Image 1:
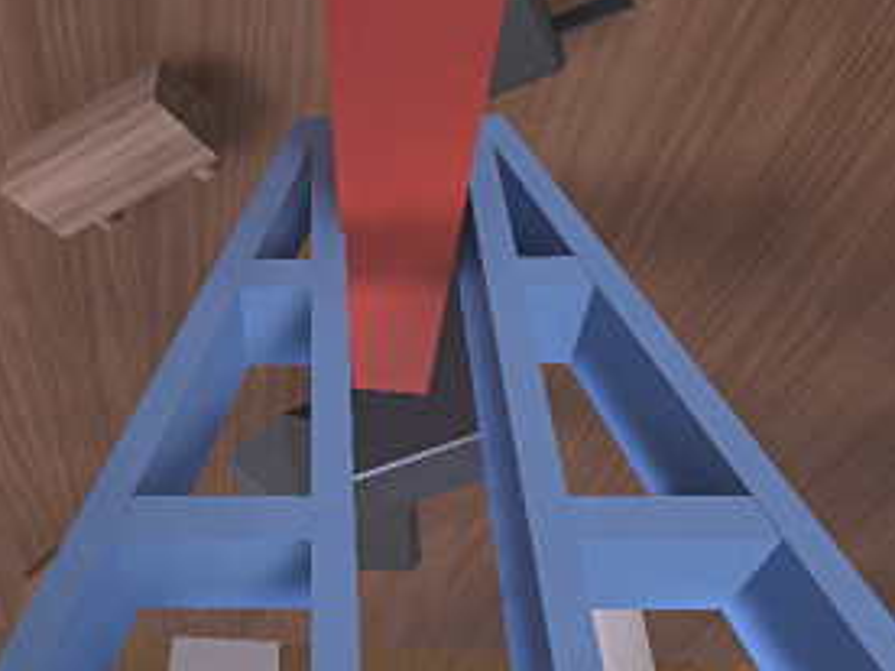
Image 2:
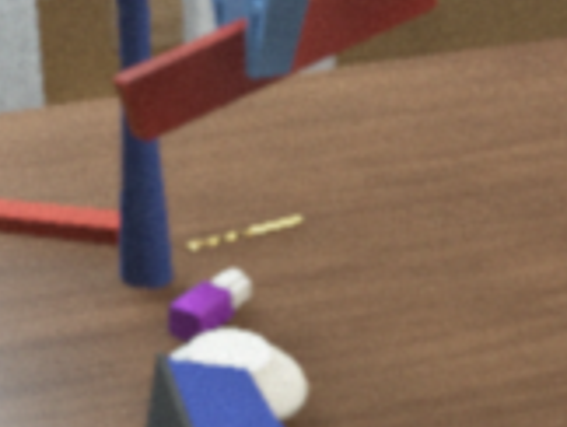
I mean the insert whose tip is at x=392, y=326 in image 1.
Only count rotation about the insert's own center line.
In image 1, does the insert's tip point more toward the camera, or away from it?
away

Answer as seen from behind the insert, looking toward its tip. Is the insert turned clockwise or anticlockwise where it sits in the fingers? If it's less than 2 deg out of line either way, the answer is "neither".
clockwise
